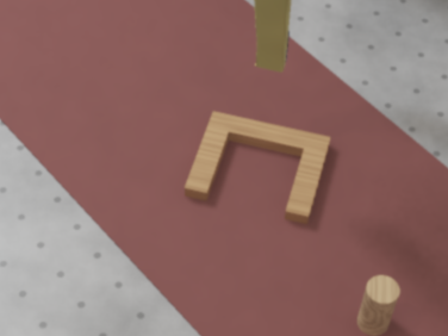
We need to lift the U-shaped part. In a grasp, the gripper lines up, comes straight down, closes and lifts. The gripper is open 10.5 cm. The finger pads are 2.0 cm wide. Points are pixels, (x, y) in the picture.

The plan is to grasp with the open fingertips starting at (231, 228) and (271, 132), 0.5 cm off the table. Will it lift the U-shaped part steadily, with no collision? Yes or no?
No
